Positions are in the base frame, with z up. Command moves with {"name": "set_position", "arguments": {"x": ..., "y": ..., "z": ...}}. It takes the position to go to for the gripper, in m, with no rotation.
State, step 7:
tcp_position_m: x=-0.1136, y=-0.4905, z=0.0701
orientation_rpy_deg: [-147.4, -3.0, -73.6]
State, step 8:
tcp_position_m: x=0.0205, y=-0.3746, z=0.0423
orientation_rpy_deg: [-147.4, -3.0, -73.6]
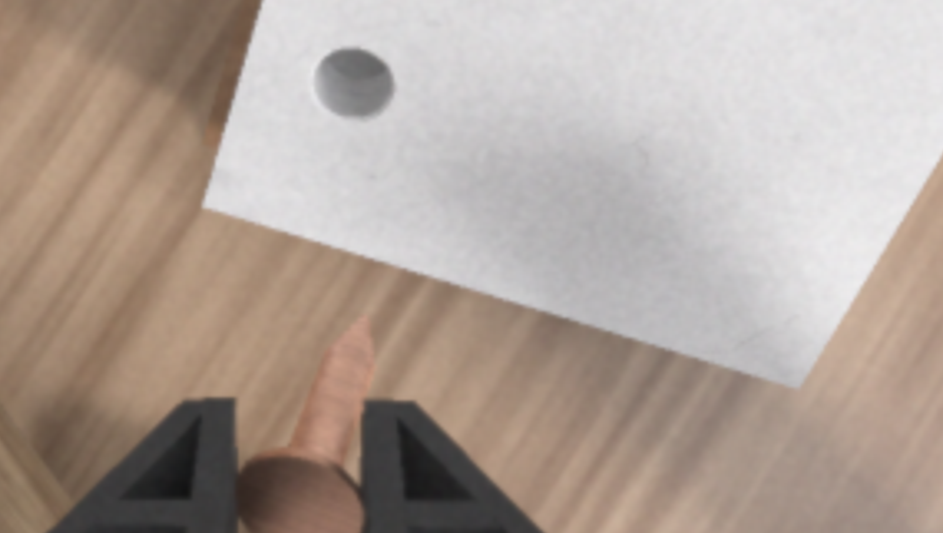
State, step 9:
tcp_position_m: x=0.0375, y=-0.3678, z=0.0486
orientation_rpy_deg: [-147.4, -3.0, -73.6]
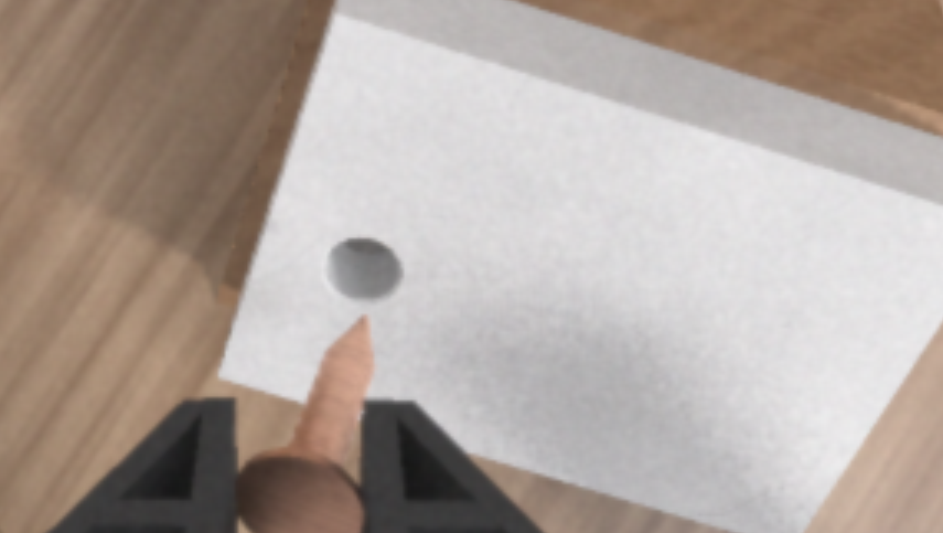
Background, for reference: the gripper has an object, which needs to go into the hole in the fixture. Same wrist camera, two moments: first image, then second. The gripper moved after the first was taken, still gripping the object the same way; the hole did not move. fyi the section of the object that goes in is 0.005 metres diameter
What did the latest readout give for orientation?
[-147.4, -3.0, -73.6]
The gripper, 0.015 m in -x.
{"name": "set_position", "arguments": {"x": 0.0225, "y": -0.3678, "z": 0.0486}}
